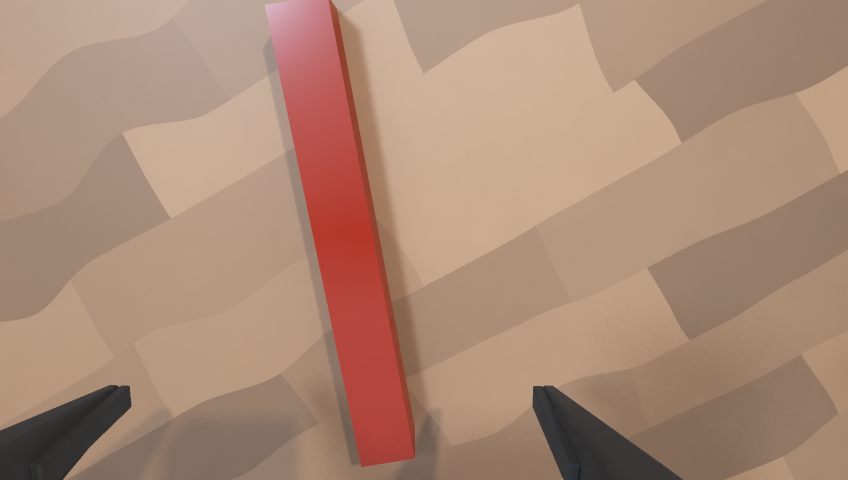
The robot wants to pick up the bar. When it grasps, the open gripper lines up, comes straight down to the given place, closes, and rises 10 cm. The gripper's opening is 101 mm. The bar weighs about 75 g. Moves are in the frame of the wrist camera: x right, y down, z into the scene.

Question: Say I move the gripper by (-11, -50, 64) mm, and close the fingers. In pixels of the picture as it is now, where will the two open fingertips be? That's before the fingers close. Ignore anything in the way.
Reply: (192, 209) and (470, 210)

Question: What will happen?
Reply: It's held firmly, and lifts cleanly.
